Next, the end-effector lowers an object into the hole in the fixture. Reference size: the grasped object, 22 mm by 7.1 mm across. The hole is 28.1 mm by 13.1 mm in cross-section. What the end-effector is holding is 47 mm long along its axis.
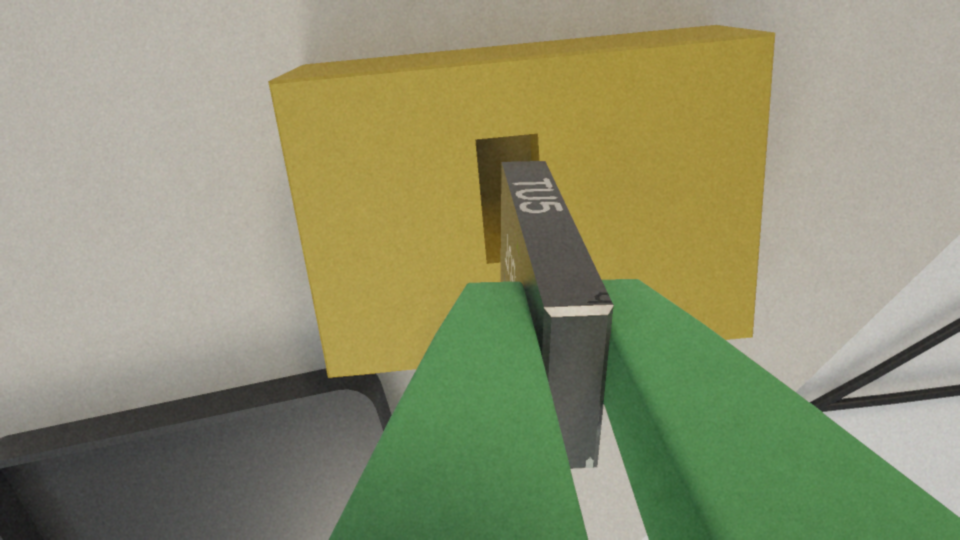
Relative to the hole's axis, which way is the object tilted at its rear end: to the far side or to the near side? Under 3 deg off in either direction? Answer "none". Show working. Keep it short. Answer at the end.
If it were straight, the object would be seen about 19° from end-on
It's seen about 25° from end-on
Its rear end leans 25 - 19 = 6° to the far side, so its leading end points to the near side
Answer: far side

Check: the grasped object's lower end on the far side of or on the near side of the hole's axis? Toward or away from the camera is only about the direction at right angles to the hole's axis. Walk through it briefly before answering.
Leading end at x=521, y=222, hole at x=511, y=201
Gap along the axis ≈ 31.2 mm
Pushed straight in, it lands at x=508, y=176
Its miss has a component of 24.9 px to the near side
Scale that way ≈ 4.51 px/mm
Offset = 24.9 / 4.51 = 5.5 mm
Answer: near side

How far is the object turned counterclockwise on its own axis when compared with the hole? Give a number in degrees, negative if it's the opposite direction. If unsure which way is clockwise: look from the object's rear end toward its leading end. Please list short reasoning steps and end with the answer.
Across its leading end, its midline runs from x=504, y=222 to x=538, y=221
Matched to the hole, that would run from x=504, y=224 to x=538, y=220
So it's rolled about 5° clockwise
Answer: -5

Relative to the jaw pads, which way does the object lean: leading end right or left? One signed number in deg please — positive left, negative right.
2

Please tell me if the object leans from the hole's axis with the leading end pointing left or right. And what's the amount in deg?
0 deg

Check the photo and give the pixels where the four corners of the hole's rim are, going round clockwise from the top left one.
x=475, y=139, x=538, y=133, x=545, y=258, x=486, y=263

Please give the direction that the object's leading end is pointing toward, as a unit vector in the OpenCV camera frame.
[-0.07, -0.46, 0.88]

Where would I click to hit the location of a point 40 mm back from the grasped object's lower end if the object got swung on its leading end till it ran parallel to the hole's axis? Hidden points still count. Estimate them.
x=552, y=331

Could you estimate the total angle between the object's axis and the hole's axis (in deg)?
5 deg
